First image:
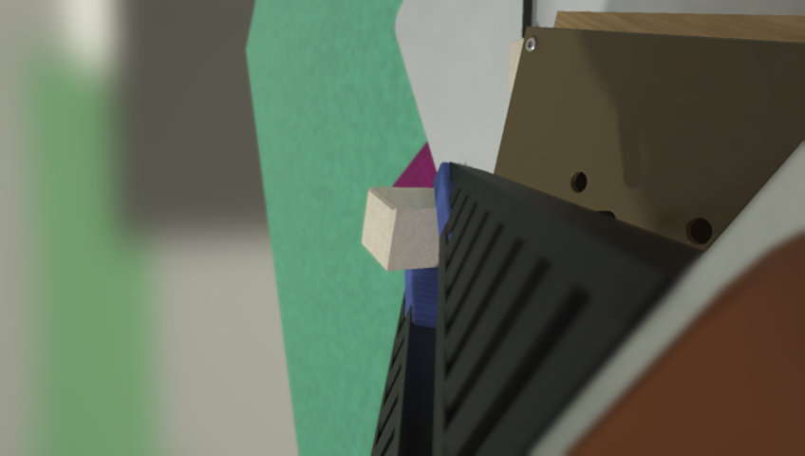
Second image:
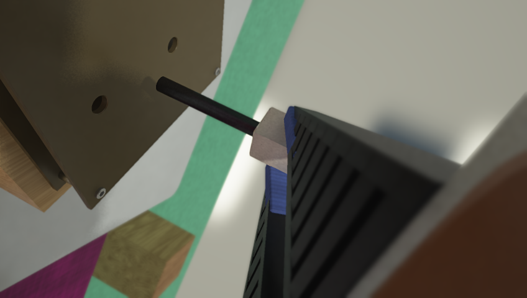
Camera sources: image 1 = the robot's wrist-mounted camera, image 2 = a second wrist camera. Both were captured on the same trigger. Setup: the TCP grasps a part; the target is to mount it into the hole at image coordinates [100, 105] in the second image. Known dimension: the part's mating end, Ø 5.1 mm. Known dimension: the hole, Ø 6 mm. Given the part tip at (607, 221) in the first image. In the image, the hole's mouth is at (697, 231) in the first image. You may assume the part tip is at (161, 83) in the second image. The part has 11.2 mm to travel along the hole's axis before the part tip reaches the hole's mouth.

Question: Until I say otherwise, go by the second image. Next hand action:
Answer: Move the part 14.3 mm toward the bottom of the picture and 5.9 mm nearer to the camera. Then slide it straight in.
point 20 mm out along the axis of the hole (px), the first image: (639, 234)
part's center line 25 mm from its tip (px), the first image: (528, 223)
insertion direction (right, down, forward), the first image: [0.88, -0.03, 0.47]
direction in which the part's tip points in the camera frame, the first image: [0.88, -0.03, 0.47]
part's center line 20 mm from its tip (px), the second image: (215, 109)
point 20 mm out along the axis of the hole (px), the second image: (155, 133)
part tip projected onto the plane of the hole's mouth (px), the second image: (131, 69)
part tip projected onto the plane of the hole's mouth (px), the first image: (637, 220)
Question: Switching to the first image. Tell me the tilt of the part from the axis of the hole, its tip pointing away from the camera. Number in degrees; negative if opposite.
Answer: 0.0
